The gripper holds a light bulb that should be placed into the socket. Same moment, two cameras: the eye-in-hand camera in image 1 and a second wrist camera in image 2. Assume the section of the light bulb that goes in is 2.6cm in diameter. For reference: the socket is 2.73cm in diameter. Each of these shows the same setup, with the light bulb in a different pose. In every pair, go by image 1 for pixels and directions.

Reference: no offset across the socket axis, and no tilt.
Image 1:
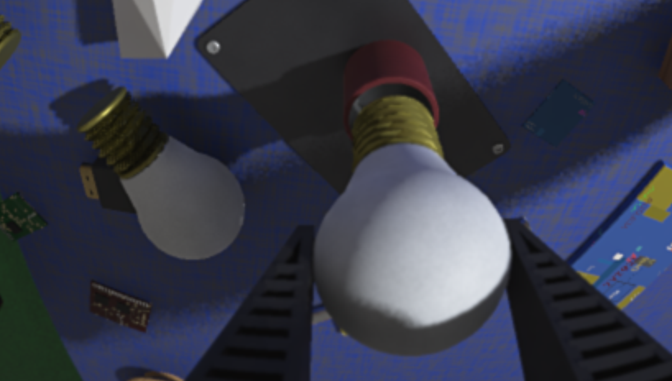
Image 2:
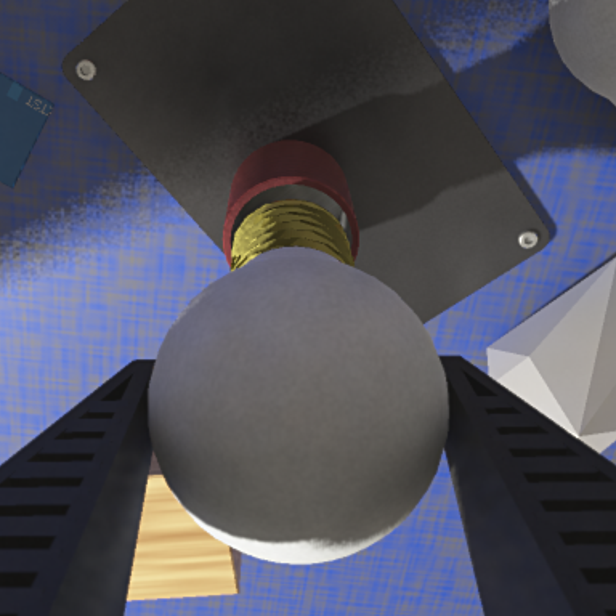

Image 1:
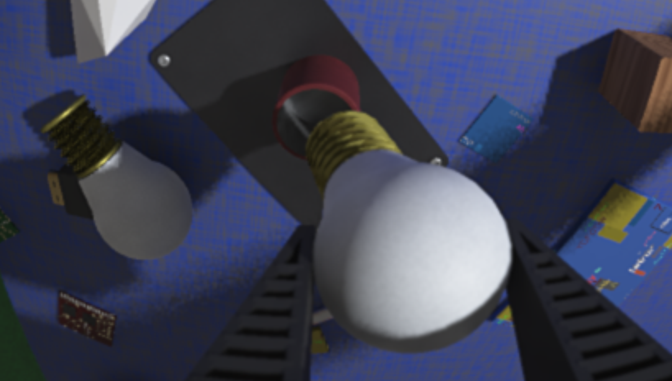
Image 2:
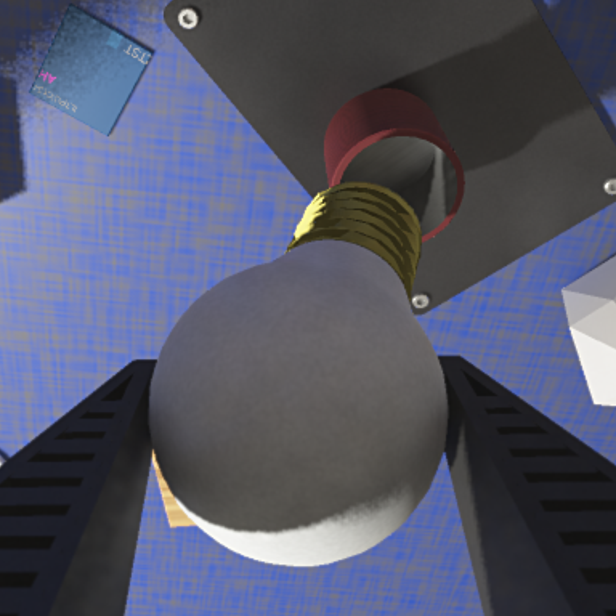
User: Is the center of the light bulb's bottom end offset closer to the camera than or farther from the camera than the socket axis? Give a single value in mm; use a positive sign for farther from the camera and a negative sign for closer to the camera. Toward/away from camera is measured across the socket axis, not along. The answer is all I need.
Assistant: -2
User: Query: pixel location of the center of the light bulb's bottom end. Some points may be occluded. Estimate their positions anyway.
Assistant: (344, 145)

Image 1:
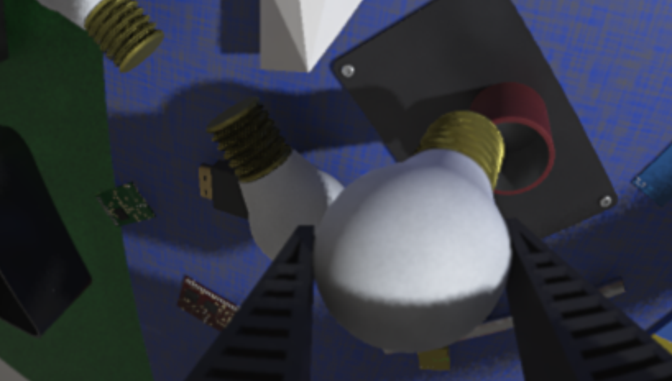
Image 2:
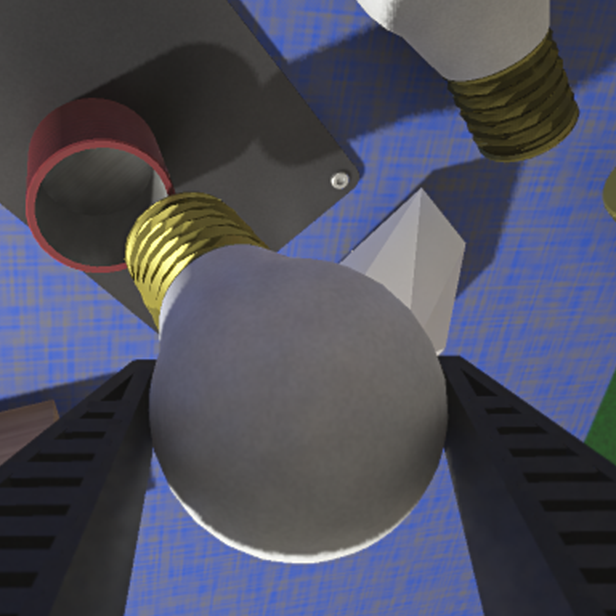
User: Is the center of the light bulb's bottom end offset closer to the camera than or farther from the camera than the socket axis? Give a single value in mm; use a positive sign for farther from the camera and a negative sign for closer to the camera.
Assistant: -9
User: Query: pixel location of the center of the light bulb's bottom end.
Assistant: (465, 145)

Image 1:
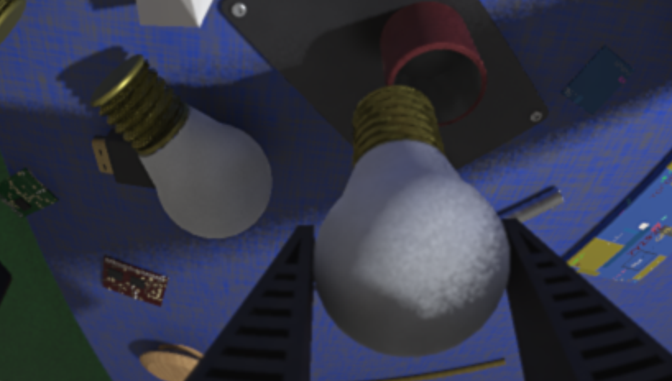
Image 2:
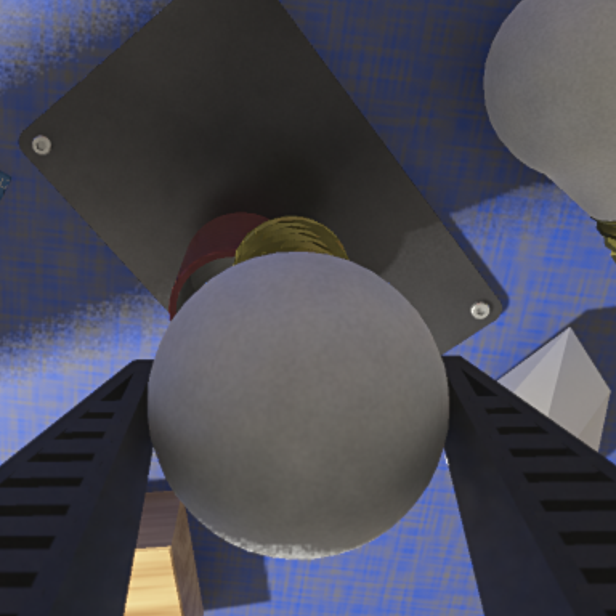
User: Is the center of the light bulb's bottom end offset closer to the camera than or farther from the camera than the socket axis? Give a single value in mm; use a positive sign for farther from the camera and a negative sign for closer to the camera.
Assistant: 7
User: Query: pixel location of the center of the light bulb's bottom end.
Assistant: (393, 117)
